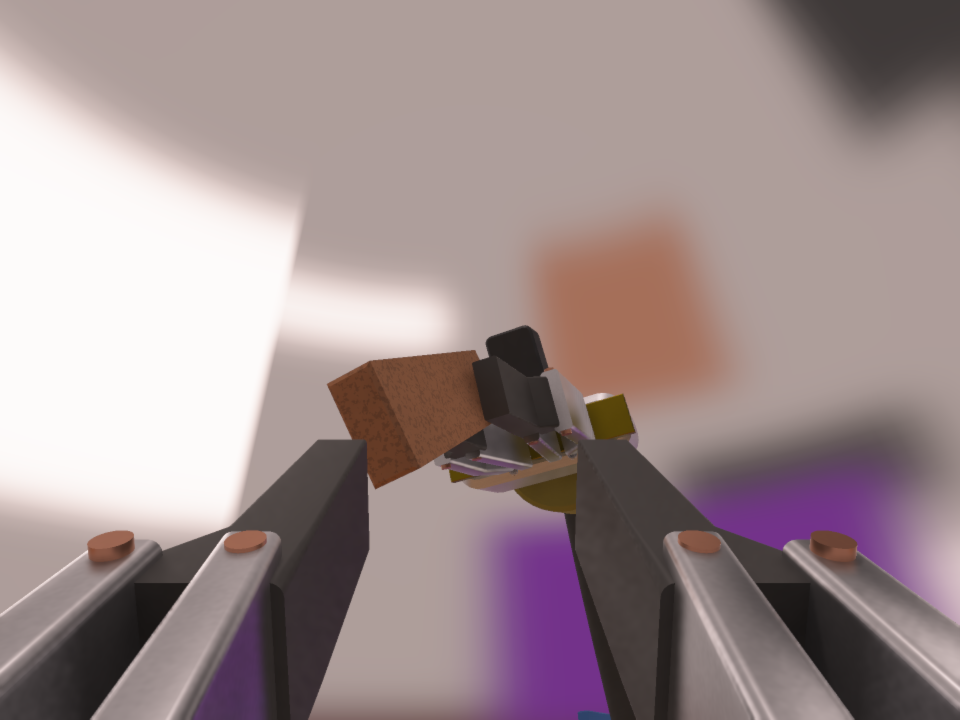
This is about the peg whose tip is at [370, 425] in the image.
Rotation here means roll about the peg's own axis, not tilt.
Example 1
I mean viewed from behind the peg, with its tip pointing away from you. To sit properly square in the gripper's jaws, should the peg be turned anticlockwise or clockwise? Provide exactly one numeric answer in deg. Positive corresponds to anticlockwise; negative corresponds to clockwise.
9
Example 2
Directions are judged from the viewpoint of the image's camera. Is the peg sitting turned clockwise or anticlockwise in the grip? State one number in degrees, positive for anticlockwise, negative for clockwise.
9
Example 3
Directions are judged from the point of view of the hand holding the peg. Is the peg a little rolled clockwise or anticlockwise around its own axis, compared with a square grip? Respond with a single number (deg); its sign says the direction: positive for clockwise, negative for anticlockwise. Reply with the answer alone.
9
